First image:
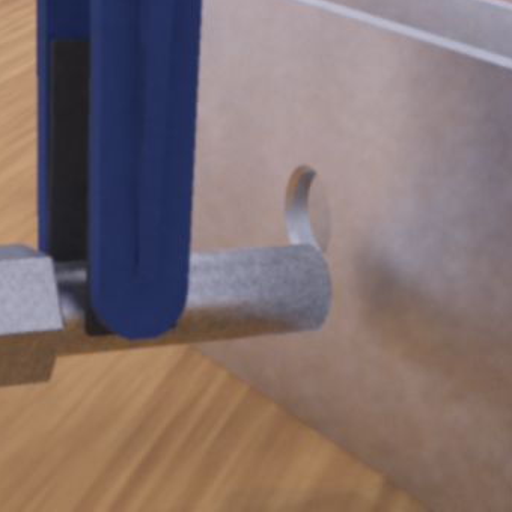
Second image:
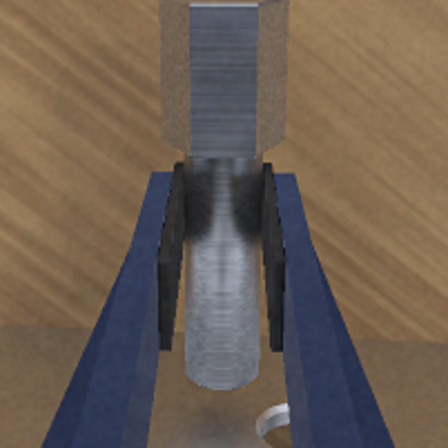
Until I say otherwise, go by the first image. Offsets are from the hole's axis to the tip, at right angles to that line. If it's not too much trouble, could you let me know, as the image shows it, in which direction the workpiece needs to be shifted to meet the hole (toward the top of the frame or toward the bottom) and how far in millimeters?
Toward the top of the frame, 11 mm
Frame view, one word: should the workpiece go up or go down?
up
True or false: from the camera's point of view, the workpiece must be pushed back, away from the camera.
True
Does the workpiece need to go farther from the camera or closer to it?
Farther from the camera, by 12 mm.
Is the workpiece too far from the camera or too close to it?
Too close to the camera, by 12 mm.
